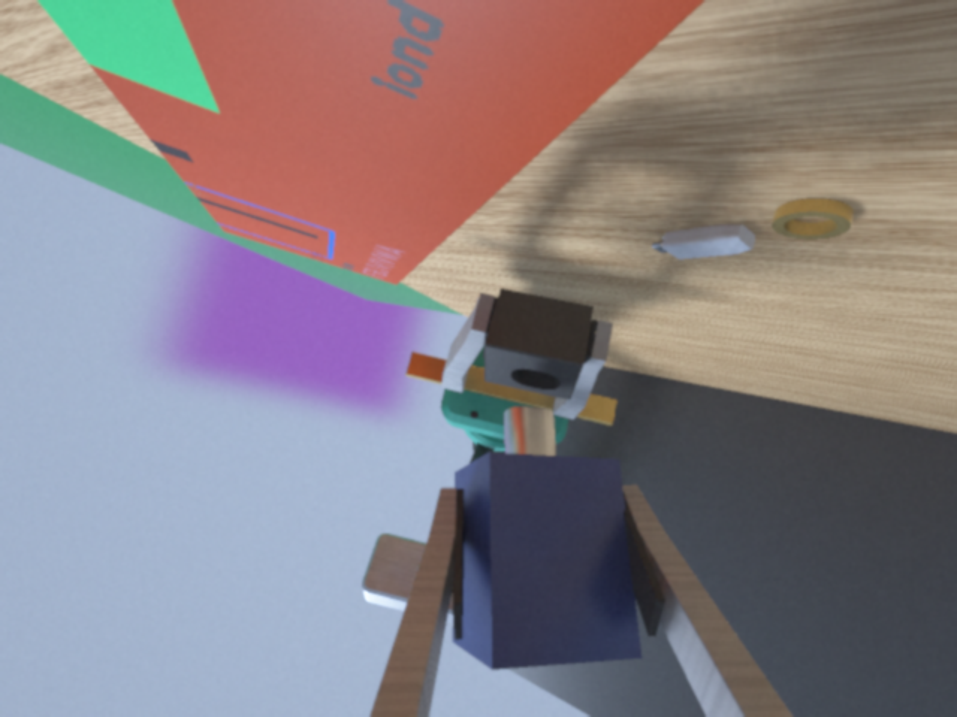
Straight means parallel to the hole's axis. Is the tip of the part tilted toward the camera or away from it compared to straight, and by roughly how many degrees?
Toward the camera, 7°

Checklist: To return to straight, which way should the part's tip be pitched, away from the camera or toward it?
The tip should be pitched 7° away from the camera.

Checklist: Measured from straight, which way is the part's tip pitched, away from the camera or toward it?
The tip is pitched 7° toward the camera.

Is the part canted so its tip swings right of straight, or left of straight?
Left

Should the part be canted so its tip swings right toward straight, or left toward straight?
Right

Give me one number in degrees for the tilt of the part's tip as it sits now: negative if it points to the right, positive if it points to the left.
+14°

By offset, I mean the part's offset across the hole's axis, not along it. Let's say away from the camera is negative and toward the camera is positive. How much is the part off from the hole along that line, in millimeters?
-4 mm

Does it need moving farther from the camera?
No.
